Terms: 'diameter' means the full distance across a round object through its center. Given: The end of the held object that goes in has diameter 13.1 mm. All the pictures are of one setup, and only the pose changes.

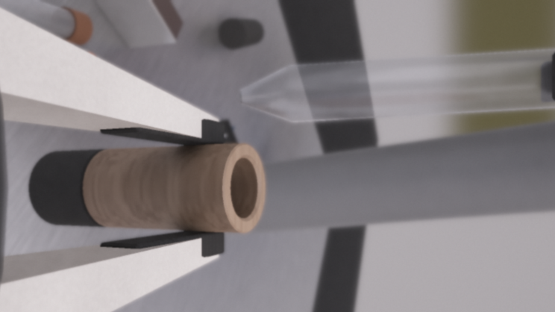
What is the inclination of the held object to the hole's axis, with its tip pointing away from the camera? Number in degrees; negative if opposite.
-20

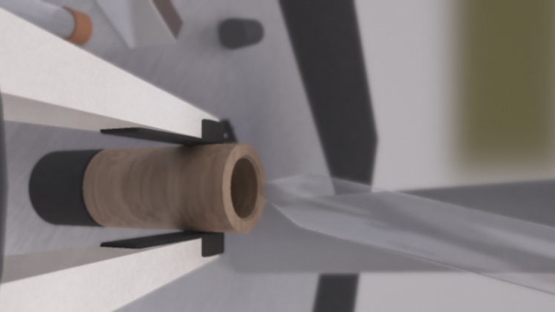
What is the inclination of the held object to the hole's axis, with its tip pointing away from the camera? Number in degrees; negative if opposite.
-2

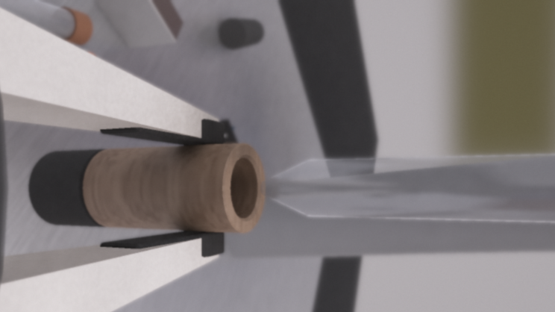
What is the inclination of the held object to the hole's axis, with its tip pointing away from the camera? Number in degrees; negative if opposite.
0
